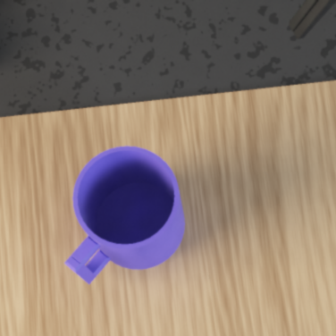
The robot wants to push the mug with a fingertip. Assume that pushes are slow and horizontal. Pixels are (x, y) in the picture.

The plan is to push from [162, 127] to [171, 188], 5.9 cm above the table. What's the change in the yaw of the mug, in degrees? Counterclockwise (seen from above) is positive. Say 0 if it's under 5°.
-12
